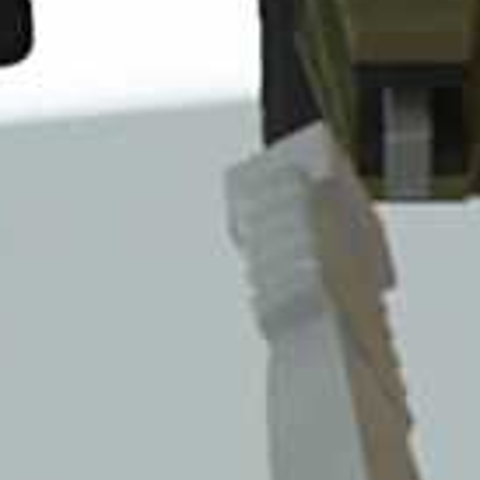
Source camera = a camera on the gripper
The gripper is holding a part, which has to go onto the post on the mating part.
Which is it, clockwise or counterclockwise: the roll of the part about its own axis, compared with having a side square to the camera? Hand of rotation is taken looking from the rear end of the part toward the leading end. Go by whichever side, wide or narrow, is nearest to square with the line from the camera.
Counterclockwise

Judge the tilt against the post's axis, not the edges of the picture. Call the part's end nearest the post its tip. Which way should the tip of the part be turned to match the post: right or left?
Right

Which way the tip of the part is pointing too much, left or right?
It points too much to the left.

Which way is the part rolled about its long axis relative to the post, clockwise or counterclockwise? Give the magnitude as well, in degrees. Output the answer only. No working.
26.1 deg counterclockwise

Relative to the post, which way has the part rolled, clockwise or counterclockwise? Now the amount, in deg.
26.1 deg counterclockwise

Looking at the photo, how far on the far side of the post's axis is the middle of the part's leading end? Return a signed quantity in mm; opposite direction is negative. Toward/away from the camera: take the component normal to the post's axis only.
2

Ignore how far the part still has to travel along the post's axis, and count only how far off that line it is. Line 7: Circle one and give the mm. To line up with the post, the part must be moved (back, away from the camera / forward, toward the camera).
Forward, toward the camera, 2 mm

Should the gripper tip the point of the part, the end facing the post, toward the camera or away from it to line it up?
Away from it
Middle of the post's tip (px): (407, 166)
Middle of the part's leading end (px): (303, 198)
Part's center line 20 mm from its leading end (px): (327, 331)
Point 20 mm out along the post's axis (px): (408, 281)
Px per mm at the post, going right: 12.7
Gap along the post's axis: 2 mm
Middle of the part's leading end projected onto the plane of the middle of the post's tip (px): (304, 185)
